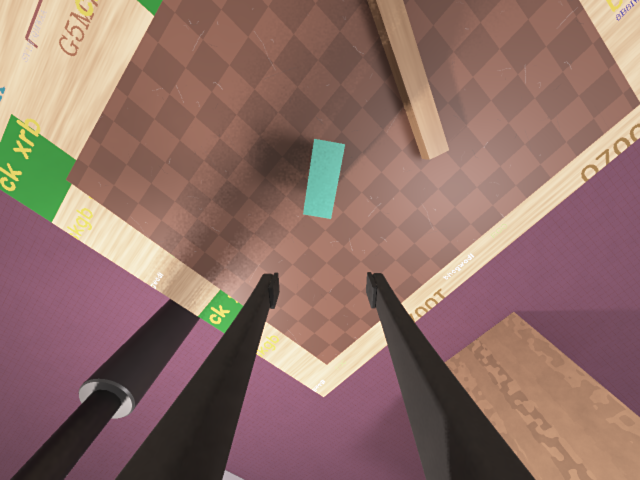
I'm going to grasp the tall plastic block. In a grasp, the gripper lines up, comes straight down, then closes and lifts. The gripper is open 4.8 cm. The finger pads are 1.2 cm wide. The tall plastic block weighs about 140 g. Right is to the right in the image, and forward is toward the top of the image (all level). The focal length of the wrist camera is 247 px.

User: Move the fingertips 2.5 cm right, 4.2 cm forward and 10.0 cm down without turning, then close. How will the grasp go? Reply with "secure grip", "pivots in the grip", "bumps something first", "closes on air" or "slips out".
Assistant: bumps something first

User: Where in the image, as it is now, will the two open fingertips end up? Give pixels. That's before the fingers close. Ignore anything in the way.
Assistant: (323, 182) and (378, 182)

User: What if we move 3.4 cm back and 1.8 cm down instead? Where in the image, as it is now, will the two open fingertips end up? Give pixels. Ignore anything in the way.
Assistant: (286, 314) and (358, 314)

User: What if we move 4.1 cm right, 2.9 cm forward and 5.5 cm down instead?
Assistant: (345, 208) and (412, 208)

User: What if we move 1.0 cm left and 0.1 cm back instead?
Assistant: (262, 283) and (348, 282)

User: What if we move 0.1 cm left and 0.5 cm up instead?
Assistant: (276, 287) and (366, 287)
